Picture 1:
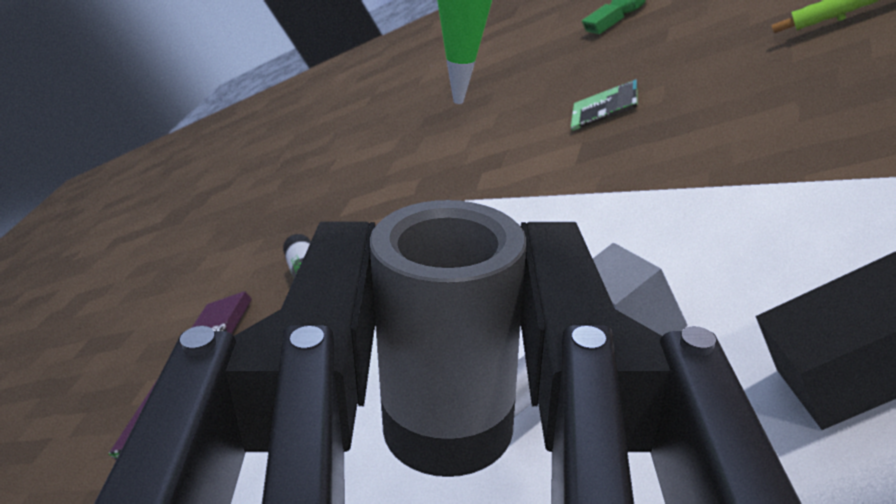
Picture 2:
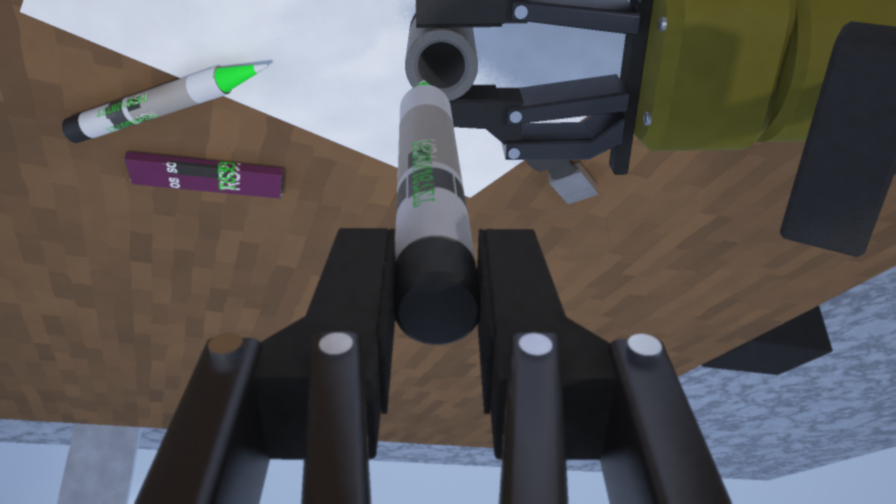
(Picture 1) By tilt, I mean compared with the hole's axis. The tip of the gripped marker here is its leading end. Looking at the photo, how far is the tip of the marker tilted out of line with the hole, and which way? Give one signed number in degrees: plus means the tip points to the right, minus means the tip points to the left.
-3°
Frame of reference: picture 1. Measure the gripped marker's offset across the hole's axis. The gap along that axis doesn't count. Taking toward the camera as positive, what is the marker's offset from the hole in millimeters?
-6 mm
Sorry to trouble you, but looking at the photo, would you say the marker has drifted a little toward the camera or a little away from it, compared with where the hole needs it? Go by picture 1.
away
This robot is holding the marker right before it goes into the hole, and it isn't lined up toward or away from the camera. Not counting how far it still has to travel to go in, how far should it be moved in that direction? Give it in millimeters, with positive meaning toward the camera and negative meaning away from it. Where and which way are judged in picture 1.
+6 mm
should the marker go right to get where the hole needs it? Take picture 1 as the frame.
no
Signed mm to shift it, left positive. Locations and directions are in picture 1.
2 mm
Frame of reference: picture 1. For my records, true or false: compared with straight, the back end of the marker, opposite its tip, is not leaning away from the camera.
True
